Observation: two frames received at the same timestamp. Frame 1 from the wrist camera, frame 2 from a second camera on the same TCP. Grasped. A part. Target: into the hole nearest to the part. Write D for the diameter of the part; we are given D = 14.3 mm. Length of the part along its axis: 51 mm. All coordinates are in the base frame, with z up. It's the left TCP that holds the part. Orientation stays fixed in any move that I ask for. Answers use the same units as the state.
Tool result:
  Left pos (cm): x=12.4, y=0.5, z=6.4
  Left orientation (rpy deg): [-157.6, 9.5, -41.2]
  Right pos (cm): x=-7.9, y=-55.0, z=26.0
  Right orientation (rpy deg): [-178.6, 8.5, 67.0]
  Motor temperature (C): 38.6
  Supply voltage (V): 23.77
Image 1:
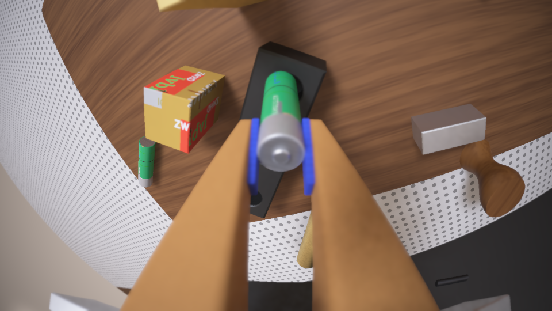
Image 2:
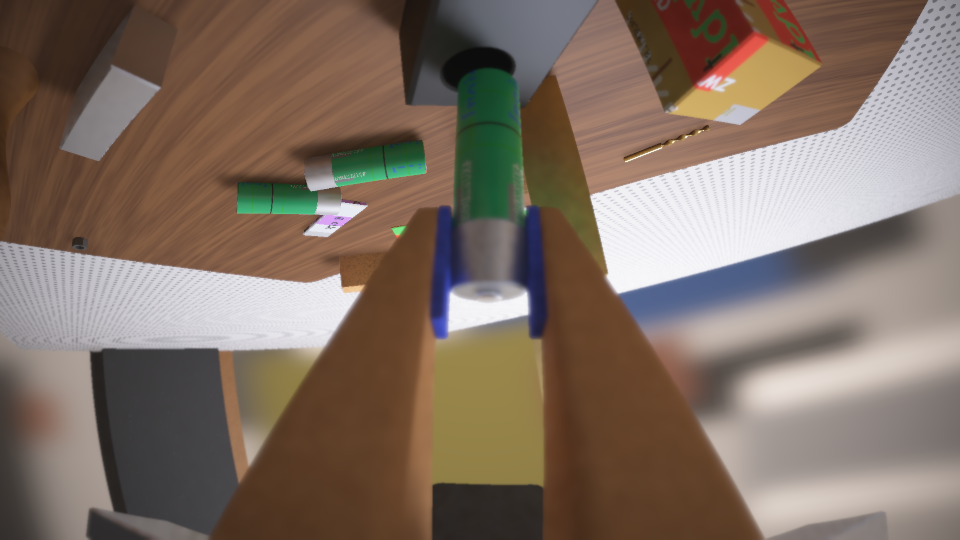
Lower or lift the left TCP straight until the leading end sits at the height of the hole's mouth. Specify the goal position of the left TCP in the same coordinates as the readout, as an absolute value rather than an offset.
x=12.4, y=0.5, z=6.1

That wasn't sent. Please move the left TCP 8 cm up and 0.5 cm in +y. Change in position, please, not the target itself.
x=0.0, y=0.5, z=8.0
